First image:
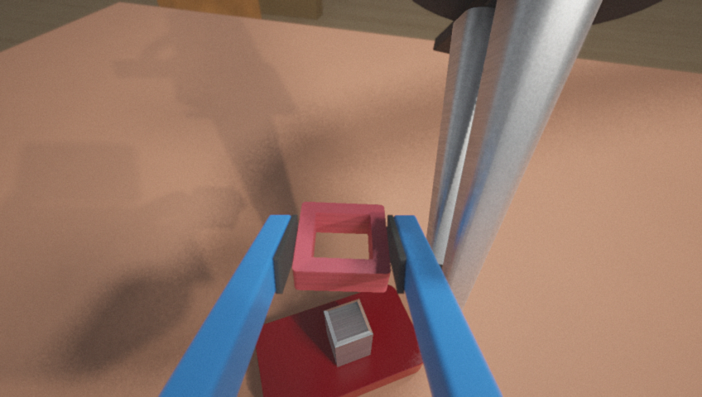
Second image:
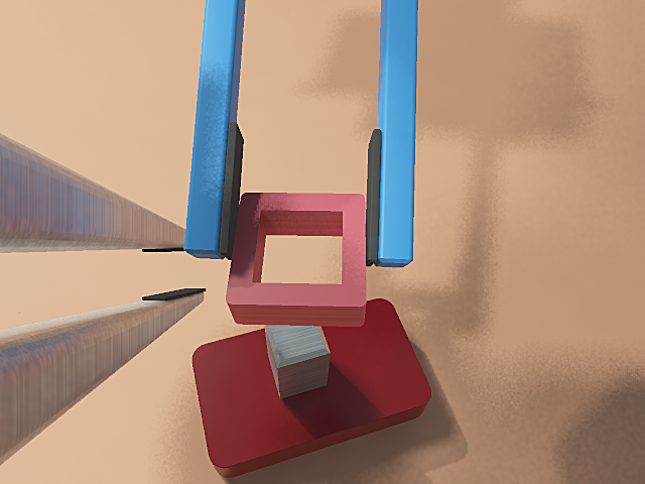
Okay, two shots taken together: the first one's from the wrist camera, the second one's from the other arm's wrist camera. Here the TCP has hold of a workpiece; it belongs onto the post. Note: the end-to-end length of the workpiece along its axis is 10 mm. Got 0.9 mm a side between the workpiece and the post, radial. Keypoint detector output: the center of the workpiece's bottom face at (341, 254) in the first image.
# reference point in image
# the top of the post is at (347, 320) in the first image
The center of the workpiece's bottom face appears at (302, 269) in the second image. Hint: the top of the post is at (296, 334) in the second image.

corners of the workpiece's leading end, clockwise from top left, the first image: (303, 221), (380, 224), (386, 293), (293, 290)
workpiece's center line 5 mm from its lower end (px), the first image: (342, 244)
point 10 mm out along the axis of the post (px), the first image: (347, 310)
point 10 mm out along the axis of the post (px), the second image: (296, 317)
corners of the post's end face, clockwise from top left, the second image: (269, 320), (311, 309), (324, 348), (280, 360)
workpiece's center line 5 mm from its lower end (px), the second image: (300, 257)
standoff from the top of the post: 41.7 mm
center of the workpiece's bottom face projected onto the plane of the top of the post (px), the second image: (301, 349)
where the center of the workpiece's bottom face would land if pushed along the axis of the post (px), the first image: (343, 309)
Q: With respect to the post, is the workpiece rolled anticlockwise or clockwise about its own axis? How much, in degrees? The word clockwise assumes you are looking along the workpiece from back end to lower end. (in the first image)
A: clockwise, 19.5 degrees
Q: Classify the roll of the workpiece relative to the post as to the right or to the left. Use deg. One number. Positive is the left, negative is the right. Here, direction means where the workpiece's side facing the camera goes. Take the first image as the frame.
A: 19.5
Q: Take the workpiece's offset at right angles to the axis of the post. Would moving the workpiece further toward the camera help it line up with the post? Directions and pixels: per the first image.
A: Yes
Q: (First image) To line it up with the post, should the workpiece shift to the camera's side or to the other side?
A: the camera's side
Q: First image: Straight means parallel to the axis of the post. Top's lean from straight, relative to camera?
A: 3.9° away from the camera.
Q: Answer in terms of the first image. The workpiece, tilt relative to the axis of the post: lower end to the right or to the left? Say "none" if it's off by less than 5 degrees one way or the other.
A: none
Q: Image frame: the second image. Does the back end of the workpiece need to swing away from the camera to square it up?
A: Yes
